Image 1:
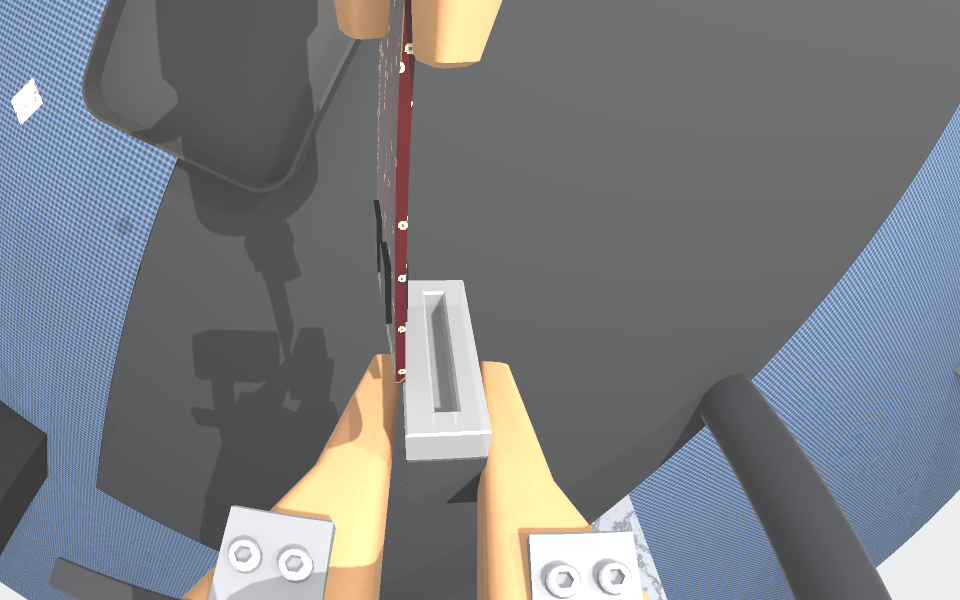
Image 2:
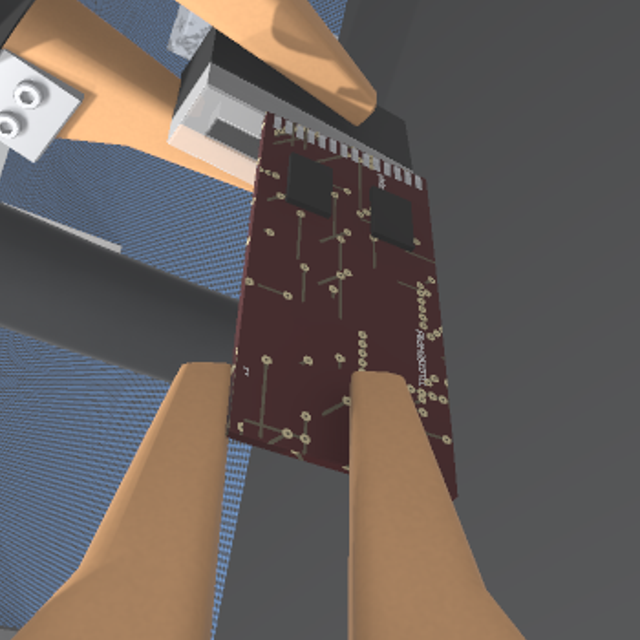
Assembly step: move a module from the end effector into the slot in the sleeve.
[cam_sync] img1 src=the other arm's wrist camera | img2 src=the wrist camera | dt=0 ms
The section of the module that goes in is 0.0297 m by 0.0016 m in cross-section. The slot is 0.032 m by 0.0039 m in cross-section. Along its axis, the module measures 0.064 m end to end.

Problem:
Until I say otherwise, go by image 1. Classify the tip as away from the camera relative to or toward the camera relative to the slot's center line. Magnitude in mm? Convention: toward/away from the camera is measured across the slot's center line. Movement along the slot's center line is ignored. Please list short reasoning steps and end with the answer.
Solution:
Image 1: tip at [390, 324], slot at [438, 344]
Image 2: tip at [346, 148], slot at [294, 169]
Let g be the gap along the axis, d the offset away from image 1's camera, and s the offset to the right in image 1
s ≈ -9.4 mm
In image 1 it looks 3.2 mm out along the axis: 0.73 g + 0.68 d + 0.05 s = 3.2
In image 2 it looks 8.6 mm across the axis (right is positive): 0.83 d - 0.56 s = 8.6
Solving: g = 1.3 mm, d = 4.0 mm
Answer: away, 4.0 mm
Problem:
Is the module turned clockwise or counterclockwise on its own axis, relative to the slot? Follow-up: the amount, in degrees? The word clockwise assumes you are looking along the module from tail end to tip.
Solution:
counterclockwise, 7°
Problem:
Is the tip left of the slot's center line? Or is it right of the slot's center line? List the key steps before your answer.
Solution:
Tip at [390, 324], slot at [438, 344]
Gap along the axis ≈ 1.2 mm
Pushed straight in, it lands at [390, 329]
Its miss has a component of 48.9 px left
Scale that way ≈ 5.22 px/mm
Offset = 48.9 / 5.22 = 9.4 mm
Answer: left
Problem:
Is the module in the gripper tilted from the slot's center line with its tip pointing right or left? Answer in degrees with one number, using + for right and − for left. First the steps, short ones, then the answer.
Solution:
Tip at [390, 324]
50 mm back along its center line: [393, 57]
If it were straight, that would be at [389, 54]
The difference has a component of 4.2 px right
At about 7.11 px/mm, that's 4.2 / 7.11 = 0.6 mm
Its tail end leans asin(0.6 / 50) = 1° that way, so its tip points left
Answer: -1
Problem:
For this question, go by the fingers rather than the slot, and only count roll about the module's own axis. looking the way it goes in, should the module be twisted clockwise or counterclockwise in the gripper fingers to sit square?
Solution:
counterclockwise
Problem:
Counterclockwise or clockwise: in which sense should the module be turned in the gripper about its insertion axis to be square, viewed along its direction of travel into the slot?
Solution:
Counterclockwise
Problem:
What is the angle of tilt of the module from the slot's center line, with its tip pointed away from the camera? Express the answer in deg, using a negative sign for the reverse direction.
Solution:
+2
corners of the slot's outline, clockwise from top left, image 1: [424, 293], [442, 292], [458, 409], [434, 410]
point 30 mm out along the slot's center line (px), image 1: [447, 199]
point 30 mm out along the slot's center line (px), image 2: [293, 293]
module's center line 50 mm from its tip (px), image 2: [346, 379]
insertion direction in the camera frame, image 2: [-0.04, -0.72, 0.69]
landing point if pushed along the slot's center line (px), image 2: [346, 144]
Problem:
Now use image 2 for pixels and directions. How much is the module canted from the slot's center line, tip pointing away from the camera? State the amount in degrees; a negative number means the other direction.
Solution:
+1
